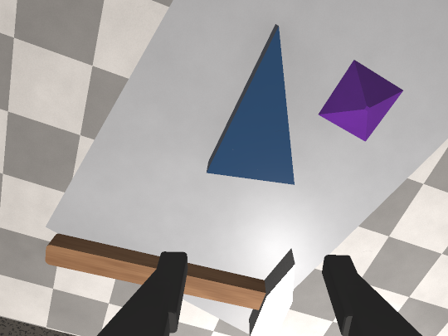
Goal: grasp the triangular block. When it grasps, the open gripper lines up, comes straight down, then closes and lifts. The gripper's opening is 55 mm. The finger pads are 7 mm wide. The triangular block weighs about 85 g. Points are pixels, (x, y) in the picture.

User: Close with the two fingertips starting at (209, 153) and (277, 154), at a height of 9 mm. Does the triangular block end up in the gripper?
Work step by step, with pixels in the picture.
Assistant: Way in: a finger hits the triangular block at (291, 155).
Answer: No
